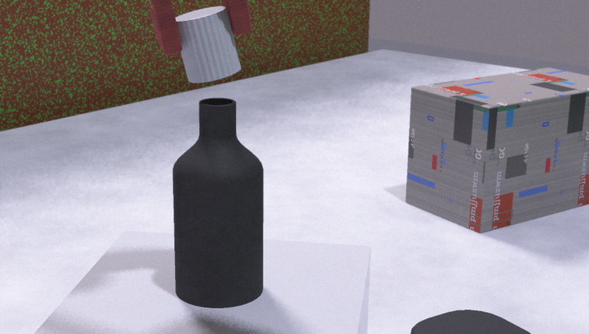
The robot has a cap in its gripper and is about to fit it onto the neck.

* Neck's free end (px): [217, 101]
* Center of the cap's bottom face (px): [214, 74]
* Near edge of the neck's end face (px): [217, 105]
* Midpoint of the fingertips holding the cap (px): [204, 34]
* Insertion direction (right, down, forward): [-0.01, 0.96, 0.29]
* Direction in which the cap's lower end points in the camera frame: [0.22, 0.92, 0.32]
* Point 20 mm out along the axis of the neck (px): [217, 49]
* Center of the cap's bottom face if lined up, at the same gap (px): [217, 76]
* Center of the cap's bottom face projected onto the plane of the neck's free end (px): [215, 99]
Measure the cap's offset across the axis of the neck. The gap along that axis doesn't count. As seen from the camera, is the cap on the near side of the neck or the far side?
far
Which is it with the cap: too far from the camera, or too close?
Too far from the camera, 3.6 mm.
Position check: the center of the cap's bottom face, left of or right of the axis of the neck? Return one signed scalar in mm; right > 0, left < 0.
-0.9
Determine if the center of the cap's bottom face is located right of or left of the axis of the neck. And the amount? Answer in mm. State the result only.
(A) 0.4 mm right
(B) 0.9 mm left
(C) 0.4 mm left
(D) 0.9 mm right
B
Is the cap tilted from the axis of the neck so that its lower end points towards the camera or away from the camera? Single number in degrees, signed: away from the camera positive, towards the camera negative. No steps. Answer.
1.5
